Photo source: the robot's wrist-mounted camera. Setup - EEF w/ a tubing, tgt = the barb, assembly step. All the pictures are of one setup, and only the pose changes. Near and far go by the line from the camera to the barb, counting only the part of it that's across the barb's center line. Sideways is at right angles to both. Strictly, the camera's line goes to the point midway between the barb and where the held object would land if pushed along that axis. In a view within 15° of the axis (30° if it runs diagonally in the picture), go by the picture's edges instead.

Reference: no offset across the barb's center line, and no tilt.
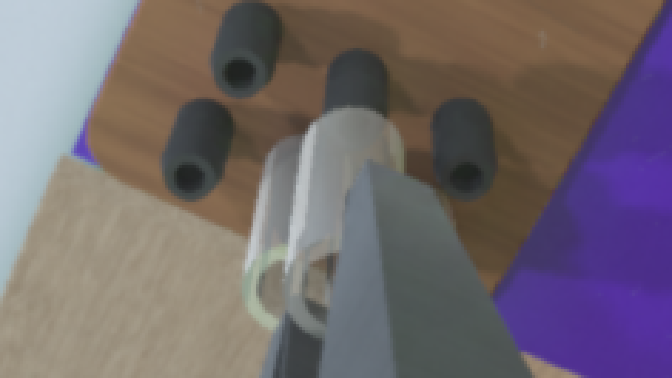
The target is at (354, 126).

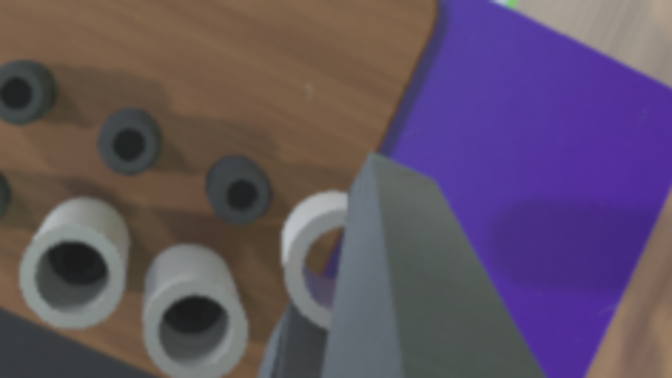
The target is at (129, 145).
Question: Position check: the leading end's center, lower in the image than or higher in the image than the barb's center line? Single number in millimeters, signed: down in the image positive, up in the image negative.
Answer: 14.4
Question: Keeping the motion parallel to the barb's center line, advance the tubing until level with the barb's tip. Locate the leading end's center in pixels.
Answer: (323, 232)
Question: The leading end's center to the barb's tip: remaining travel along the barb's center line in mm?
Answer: Can't tell exactly from nearly end-on: probably 0 to 20 mm. A look from the side would settle it.

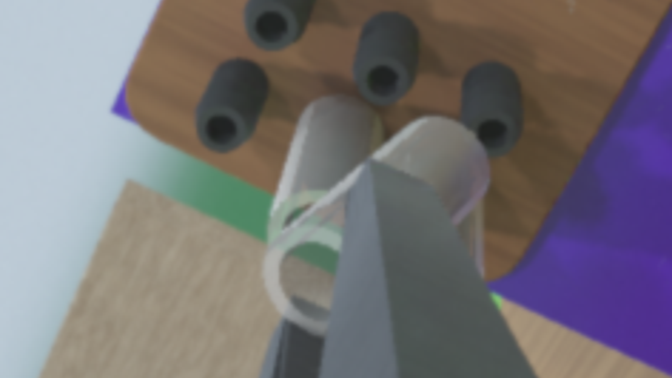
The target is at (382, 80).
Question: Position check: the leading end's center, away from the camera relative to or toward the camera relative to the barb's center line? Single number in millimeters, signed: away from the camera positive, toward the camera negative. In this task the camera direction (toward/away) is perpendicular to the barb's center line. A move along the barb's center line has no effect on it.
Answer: 5.0
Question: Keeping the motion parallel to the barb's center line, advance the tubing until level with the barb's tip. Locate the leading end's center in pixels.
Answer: (444, 116)
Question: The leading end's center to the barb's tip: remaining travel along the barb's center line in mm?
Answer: 20.5 mm

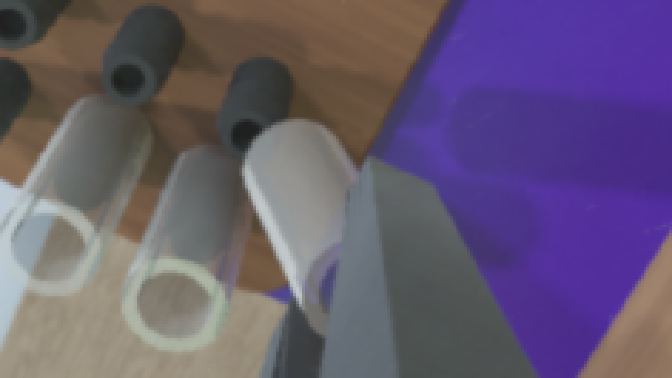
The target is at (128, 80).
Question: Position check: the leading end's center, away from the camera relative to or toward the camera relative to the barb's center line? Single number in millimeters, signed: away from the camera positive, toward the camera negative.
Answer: 2.8
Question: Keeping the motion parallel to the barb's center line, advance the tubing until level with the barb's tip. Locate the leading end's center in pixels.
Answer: (295, 161)
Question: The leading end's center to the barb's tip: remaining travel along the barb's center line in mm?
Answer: 2.2 mm

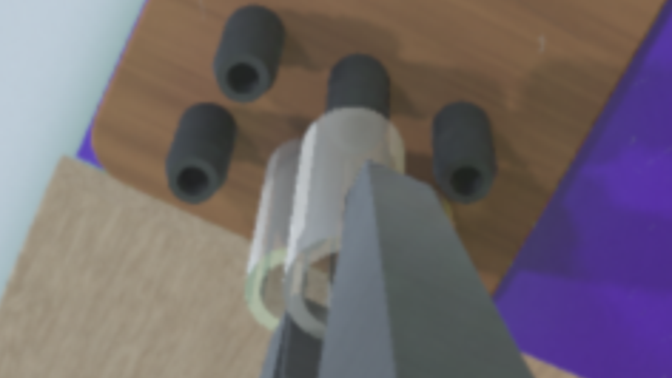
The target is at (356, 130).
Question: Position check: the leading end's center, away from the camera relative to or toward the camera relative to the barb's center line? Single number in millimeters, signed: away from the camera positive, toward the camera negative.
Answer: -1.8
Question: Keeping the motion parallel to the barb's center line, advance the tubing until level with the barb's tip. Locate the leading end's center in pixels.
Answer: (355, 119)
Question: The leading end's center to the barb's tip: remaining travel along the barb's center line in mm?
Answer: 13.6 mm

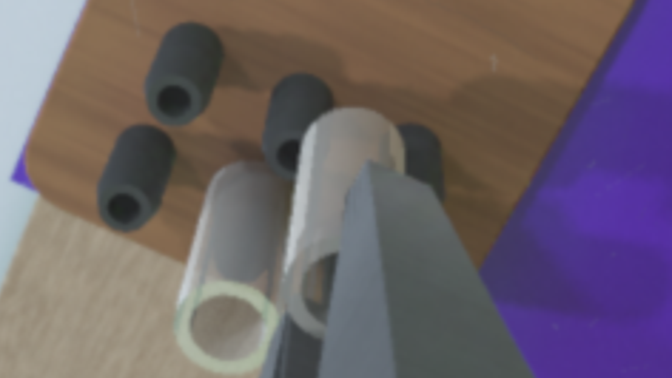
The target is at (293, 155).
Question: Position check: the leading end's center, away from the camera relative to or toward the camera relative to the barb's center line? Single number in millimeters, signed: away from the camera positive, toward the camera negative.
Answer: -1.3
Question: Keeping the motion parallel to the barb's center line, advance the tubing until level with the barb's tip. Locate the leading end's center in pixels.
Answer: (353, 153)
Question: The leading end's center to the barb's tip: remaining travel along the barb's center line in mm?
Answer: 0.1 mm

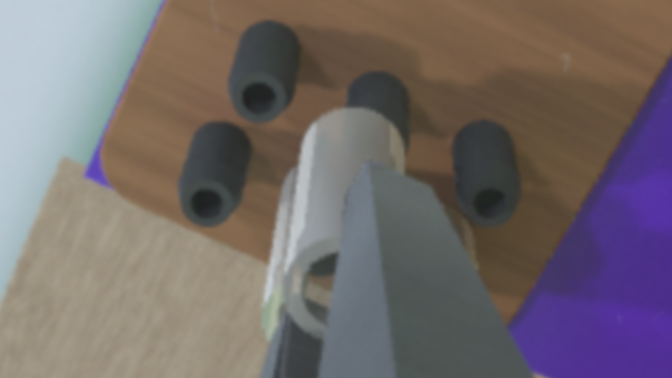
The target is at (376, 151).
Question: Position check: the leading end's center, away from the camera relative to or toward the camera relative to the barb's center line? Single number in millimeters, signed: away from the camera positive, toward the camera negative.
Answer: -1.5
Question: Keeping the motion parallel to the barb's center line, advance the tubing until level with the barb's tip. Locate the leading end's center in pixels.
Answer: (353, 141)
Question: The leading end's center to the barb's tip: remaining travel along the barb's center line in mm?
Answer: 4.8 mm

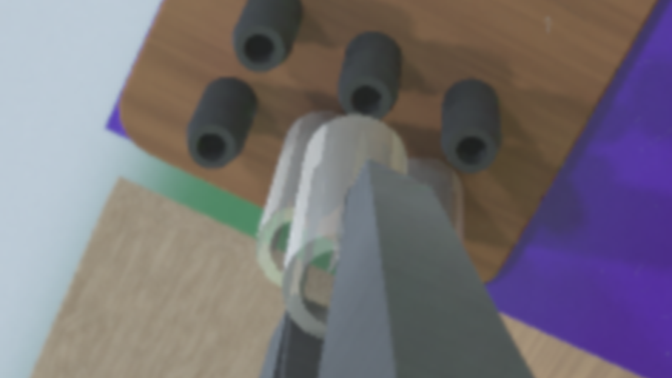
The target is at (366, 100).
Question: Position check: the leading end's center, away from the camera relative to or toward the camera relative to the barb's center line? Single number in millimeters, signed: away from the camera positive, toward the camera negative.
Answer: 0.0
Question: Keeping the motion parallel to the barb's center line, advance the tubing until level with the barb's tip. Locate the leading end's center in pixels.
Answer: (366, 100)
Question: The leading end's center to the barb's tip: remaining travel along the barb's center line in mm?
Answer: 27.1 mm
